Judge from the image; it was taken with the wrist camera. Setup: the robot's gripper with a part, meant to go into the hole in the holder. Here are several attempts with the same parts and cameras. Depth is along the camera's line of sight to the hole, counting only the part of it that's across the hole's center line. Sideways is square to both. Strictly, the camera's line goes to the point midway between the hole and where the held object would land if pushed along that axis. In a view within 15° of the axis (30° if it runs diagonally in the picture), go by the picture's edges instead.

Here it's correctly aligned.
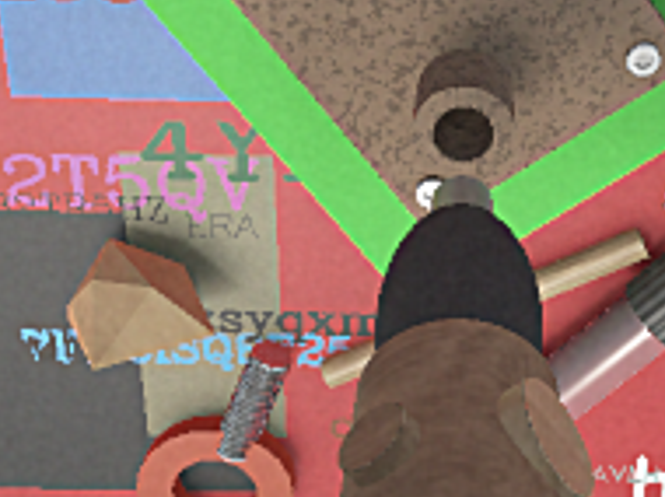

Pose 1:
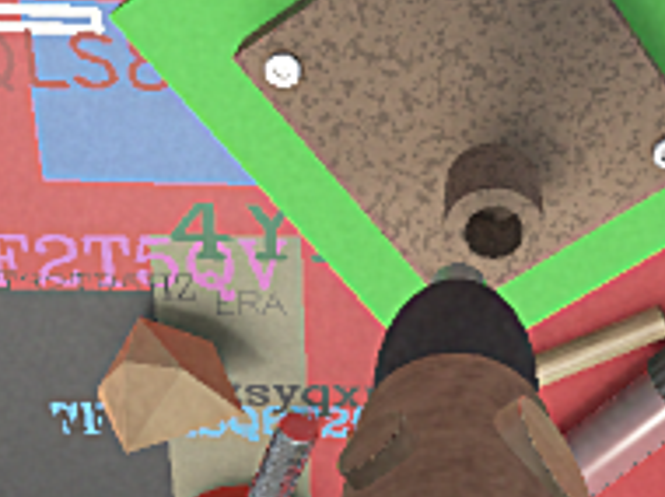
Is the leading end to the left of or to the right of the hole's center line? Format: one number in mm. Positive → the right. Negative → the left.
-4.9
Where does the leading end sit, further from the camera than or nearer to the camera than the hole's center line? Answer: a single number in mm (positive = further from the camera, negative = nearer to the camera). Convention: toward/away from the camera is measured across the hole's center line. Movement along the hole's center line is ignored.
-2.2
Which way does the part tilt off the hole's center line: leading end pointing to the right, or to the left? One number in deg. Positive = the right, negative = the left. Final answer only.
0
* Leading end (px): (458,289)
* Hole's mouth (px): (494,233)
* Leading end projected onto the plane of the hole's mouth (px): (459,220)

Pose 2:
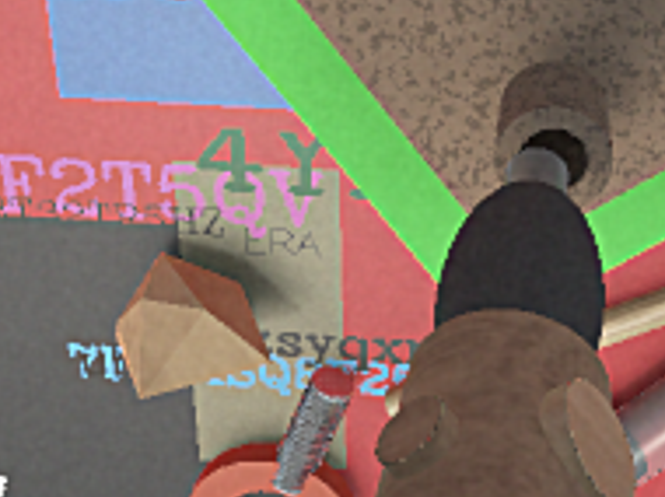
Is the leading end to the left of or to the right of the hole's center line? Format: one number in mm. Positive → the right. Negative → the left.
-2.0
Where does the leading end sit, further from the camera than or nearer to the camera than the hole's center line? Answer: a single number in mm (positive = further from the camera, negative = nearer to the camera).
0.9
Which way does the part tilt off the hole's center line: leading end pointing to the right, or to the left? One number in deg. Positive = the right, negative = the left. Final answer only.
3
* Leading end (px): (537,173)
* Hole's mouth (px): (553,161)
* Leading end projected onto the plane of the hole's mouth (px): (537,167)

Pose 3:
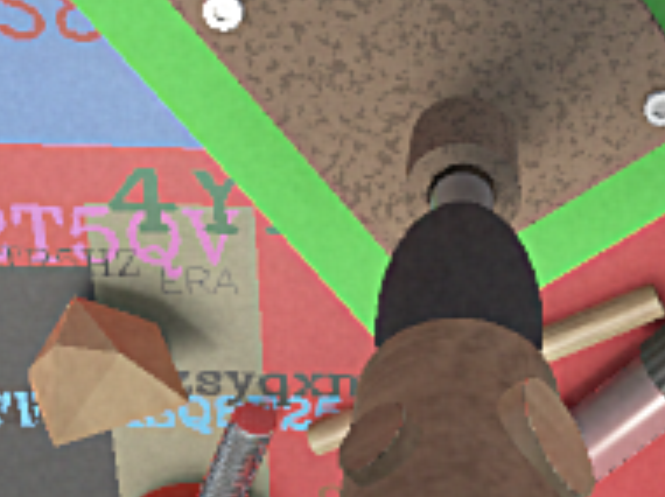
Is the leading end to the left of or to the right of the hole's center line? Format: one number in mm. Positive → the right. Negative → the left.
0.0
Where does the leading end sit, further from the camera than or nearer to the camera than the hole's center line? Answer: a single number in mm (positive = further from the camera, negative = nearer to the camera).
-0.4
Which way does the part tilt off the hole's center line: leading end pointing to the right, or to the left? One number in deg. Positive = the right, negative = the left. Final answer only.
0
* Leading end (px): (462,198)
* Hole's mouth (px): (462,195)
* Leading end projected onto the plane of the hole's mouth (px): (462,193)

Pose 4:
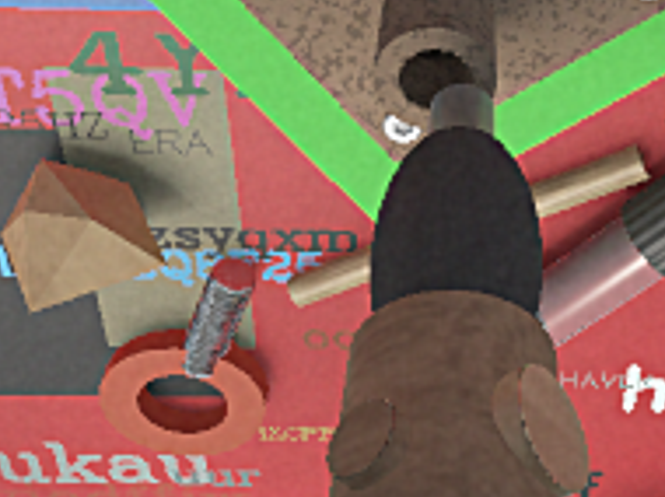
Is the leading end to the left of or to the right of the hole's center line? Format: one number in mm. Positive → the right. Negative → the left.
3.4
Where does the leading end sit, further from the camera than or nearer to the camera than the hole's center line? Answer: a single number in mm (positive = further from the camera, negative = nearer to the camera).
2.7
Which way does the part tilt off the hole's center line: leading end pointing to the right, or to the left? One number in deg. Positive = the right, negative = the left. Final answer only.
1
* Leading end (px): (462,108)
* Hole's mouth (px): (434,81)
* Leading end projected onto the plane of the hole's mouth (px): (462,100)

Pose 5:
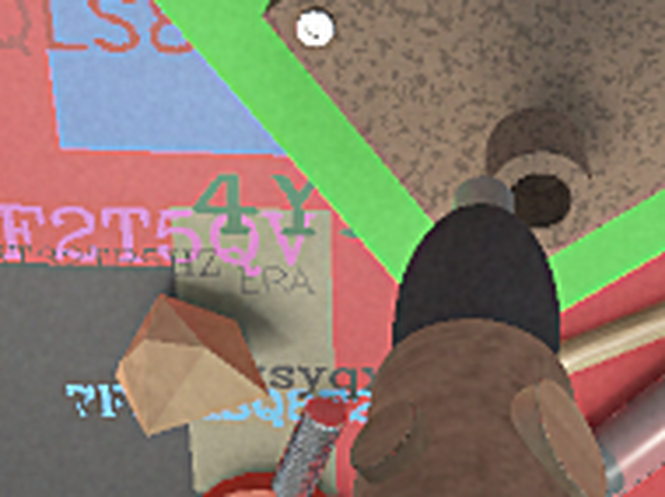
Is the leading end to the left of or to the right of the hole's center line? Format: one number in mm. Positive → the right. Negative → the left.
-7.3
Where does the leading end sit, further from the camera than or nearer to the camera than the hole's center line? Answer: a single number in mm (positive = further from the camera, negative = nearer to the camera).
-5.7
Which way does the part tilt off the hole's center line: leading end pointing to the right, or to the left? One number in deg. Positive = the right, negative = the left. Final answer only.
1
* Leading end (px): (483,201)
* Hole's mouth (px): (540,201)
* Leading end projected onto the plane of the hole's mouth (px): (483,166)

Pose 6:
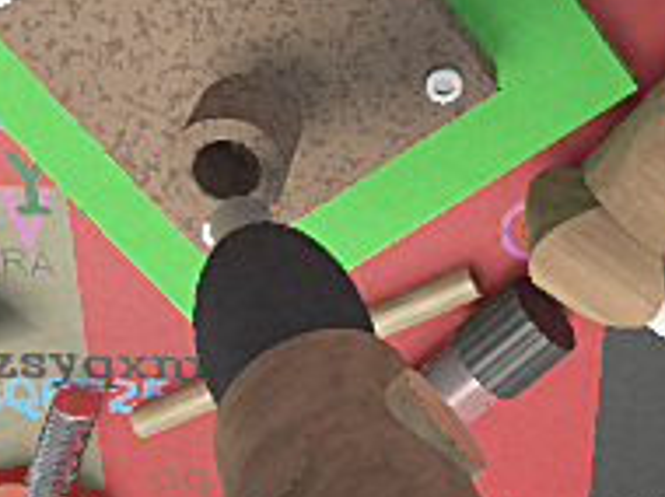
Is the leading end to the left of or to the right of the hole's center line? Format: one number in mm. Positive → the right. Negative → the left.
3.9
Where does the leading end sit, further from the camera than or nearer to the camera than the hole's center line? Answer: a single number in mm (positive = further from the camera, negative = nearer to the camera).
1.5
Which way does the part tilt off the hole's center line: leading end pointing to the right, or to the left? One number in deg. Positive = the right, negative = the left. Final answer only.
-20
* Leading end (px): (239,222)
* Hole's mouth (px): (226,171)
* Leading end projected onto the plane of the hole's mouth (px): (251,192)

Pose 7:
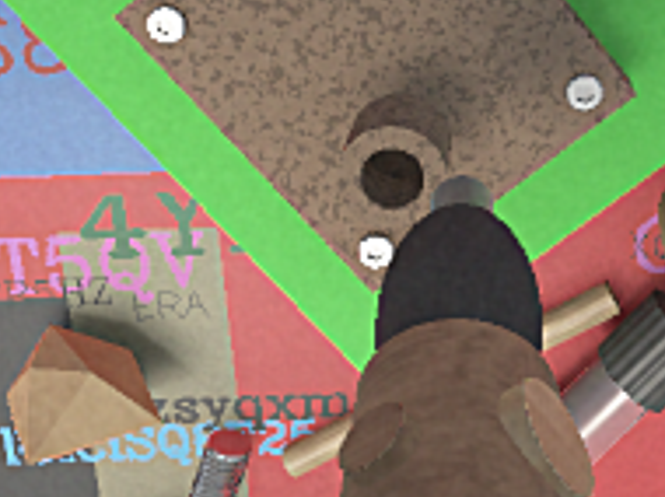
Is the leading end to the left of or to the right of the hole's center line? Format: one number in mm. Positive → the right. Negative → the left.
9.3
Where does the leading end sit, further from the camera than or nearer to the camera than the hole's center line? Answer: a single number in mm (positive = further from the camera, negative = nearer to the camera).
-2.2
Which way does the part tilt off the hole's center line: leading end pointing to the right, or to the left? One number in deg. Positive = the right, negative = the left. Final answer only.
-2
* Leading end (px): (462,201)
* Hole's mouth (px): (391,179)
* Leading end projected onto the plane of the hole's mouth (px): (463,173)
